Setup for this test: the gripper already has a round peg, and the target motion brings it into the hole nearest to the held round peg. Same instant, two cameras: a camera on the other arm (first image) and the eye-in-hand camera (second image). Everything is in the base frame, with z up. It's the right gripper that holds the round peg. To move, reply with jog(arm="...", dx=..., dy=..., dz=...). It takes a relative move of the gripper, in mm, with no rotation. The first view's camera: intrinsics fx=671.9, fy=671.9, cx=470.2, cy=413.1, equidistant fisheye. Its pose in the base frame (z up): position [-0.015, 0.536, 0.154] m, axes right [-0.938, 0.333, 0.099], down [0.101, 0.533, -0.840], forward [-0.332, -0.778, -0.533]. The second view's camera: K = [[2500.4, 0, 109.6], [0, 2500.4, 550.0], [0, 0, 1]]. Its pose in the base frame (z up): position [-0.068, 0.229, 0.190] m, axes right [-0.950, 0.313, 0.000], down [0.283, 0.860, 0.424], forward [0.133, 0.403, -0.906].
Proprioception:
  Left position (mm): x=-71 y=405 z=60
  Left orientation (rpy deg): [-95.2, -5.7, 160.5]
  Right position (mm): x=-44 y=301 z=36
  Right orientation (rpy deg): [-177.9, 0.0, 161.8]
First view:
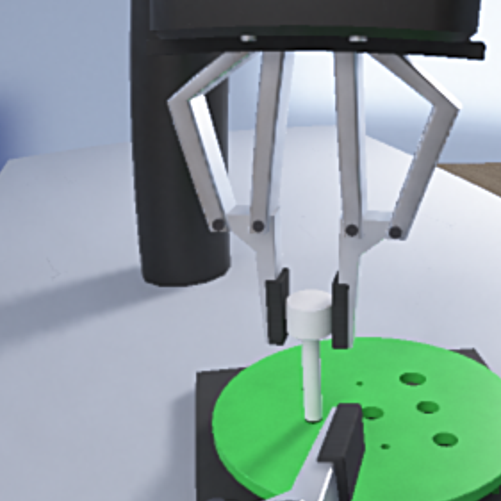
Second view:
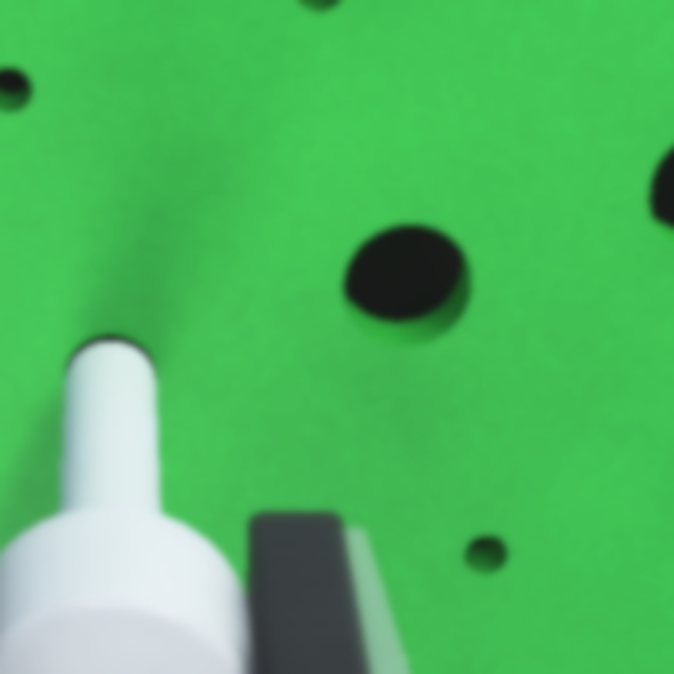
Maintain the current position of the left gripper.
jog(arm="left", dx=0, dy=0, dz=0)
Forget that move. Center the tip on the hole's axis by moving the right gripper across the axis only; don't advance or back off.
jog(arm="right", dx=0, dy=0, dz=0)
